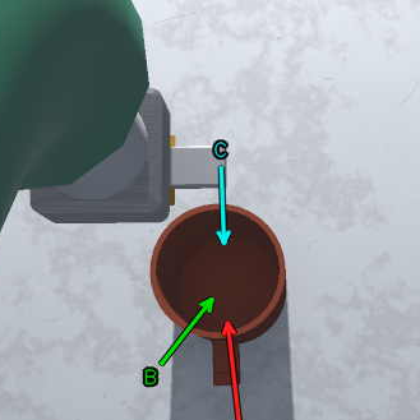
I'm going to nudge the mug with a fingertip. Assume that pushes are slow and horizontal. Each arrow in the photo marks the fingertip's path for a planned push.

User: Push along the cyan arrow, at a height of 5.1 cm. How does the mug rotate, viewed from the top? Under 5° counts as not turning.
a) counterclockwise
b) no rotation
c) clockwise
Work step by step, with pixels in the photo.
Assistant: The push goes from (221, 167) to (224, 242).
In the photo, it goes mostly down.
The center of mass is at (226, 291).
The push's line passes through the center of mass.
Pushing down, through the center of mass, slides it with almost no turn.
Answer: b
